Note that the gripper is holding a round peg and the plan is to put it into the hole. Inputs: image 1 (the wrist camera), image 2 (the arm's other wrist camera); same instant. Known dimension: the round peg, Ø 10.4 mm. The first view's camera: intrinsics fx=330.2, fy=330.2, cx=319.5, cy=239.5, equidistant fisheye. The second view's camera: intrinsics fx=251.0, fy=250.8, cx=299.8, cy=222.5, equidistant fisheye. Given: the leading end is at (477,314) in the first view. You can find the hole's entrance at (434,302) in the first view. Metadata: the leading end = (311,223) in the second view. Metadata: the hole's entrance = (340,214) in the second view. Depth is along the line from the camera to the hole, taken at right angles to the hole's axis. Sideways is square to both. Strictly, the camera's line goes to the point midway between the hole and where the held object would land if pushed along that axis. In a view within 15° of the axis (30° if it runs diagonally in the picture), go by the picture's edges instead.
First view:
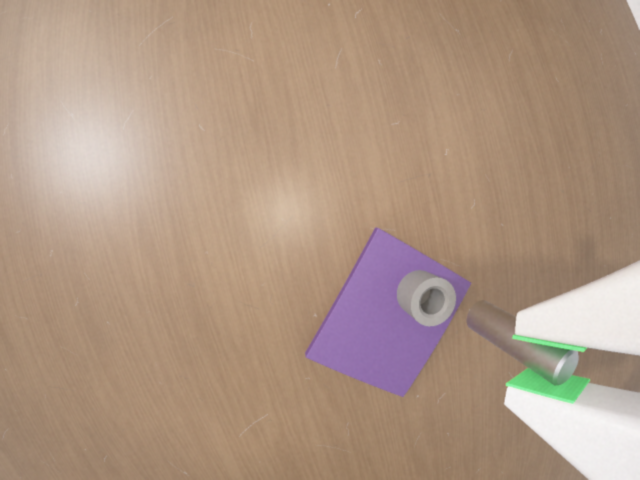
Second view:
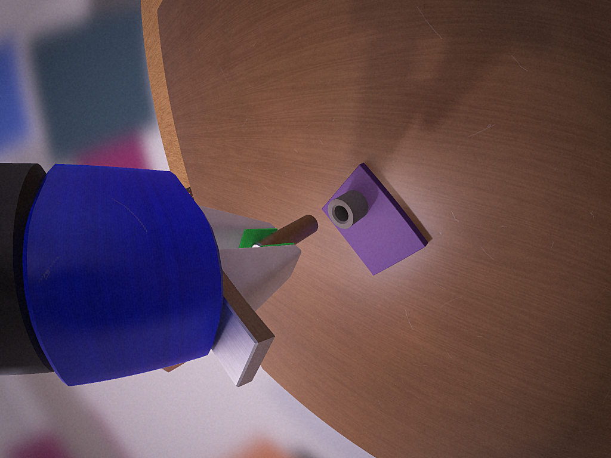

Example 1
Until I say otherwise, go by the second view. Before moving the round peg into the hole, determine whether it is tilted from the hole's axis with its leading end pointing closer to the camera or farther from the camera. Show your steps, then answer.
If it were straight, the round peg would be seen about 53° from end-on
It's seen about 43° from end-on
Its rear end leans 53 - 43 = 10° closer to the camera, so its leading end points farther from the camera
=> farther
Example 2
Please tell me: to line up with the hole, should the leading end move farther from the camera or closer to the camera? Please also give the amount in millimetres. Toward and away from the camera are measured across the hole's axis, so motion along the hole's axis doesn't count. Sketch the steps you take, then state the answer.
The second view: leading end at (311,223), hole at (340,214)
The first view: leading end at (477,314), hole at (434,302)
Let g be the gap along the axis, d the offset away from the second view's camera, and s the offset downward in the second view
s ≈ -4.5 mm
In the second view it looks 15.7 mm out along the axis: 0.72 g + 0.69 d + 0.01 s = 15.7
In the first view it looks 14.6 mm out along the axis: 0.5 g - 0.86 d - 0.1 s = 14.6
Solving: g = 24.2 mm, d = -2.4 mm
=> farther, 2.4 mm
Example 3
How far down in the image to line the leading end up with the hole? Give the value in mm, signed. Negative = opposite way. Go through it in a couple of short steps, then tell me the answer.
Leading end at (311,223), hole at (340,214)
Gap along the axis ≈ 24.1 mm
Pushed straight in, it lands at (338,206)
Its miss has a component of 7.4 px up in the image
Scale that way ≈ 1.66 px/mm
Offset = 7.4 / 1.66 = 4.5 mm
=> +4.5
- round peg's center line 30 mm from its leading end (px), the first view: (544,354)
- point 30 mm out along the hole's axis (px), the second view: (305,236)
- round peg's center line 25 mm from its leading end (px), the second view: (279,241)
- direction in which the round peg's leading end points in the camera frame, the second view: [0.62, -0.34, 0.71]
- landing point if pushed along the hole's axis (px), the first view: (445,296)
